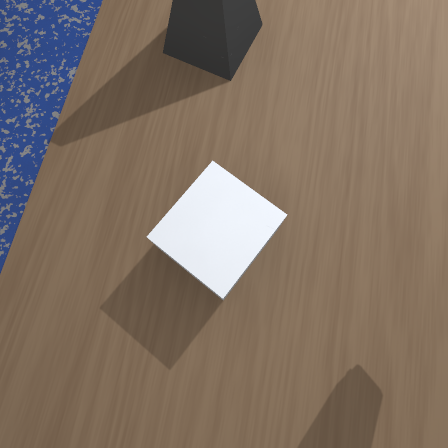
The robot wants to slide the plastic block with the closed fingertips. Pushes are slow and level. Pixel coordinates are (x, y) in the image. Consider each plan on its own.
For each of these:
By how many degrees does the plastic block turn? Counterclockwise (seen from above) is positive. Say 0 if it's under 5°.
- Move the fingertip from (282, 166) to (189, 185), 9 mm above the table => 36
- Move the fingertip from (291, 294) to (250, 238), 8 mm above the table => 6
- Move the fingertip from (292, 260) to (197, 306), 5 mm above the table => -23
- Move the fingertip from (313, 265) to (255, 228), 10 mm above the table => 15
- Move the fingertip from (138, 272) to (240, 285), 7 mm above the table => 22
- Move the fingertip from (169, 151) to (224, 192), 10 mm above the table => -24
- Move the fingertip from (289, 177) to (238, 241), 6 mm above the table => -21
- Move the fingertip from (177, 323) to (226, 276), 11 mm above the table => 21
